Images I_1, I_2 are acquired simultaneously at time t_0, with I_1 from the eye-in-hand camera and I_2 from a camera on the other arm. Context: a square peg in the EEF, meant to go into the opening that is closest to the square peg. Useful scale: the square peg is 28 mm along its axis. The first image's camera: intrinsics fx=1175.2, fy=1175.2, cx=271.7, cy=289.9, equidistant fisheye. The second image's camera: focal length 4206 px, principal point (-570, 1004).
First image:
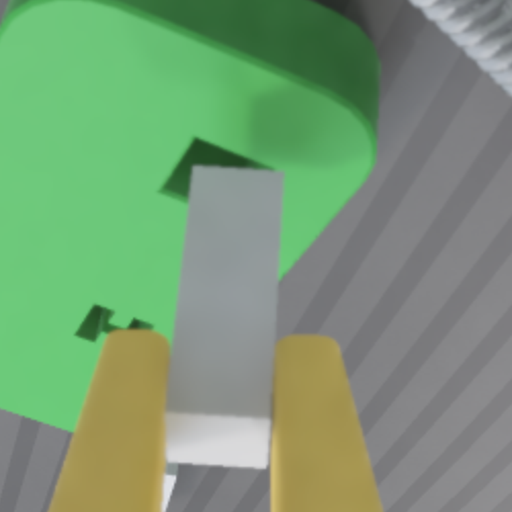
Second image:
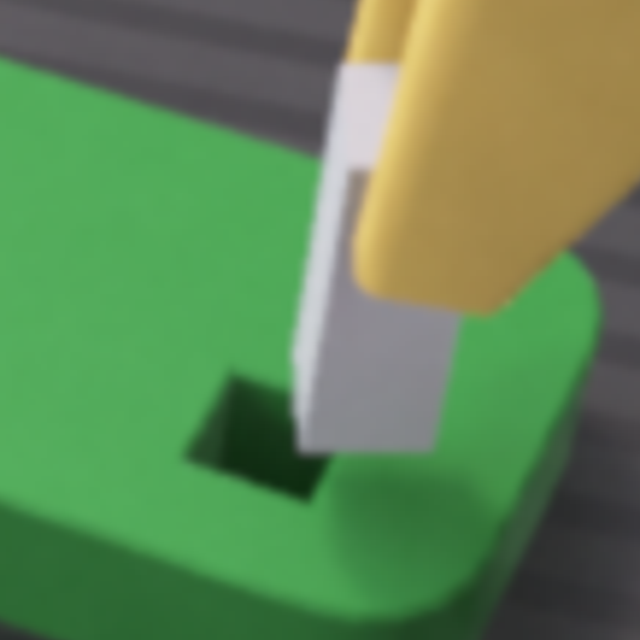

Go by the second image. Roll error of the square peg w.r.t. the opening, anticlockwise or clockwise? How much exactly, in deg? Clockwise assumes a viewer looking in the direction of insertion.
anticlockwise, 24°

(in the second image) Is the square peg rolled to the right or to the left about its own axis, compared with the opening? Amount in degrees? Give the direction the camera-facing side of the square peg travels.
right, 24°
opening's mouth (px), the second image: (272, 434)
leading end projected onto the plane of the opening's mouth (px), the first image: (245, 150)
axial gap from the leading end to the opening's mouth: 7 mm
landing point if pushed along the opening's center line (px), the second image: (349, 467)
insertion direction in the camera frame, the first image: [0.09, -0.79, 0.60]
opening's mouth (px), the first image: (217, 181)
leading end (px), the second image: (362, 401)
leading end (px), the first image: (237, 198)

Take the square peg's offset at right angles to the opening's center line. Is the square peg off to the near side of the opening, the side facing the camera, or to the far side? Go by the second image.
near

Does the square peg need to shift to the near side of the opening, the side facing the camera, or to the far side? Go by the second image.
far
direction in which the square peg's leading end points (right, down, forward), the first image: [0.05, -0.81, 0.59]
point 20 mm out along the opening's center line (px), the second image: (308, 232)
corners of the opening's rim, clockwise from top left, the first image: (194, 139), (275, 171), (238, 220), (161, 191)
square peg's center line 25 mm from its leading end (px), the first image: (219, 412)
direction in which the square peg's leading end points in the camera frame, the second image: [0.06, 0.53, 0.84]
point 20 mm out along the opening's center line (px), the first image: (192, 331)
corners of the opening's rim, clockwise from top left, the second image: (234, 370), (358, 411), (311, 501), (185, 458)
